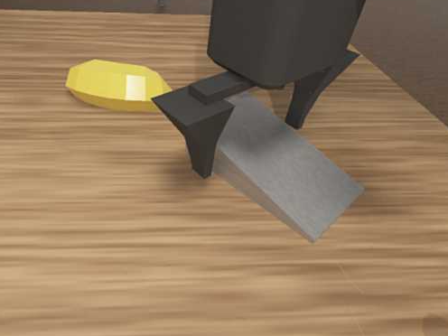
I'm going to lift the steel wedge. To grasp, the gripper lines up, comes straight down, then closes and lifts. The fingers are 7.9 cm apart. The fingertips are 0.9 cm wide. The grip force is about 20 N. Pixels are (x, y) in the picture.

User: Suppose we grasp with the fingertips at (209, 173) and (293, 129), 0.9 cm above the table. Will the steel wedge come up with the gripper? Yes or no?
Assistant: Yes
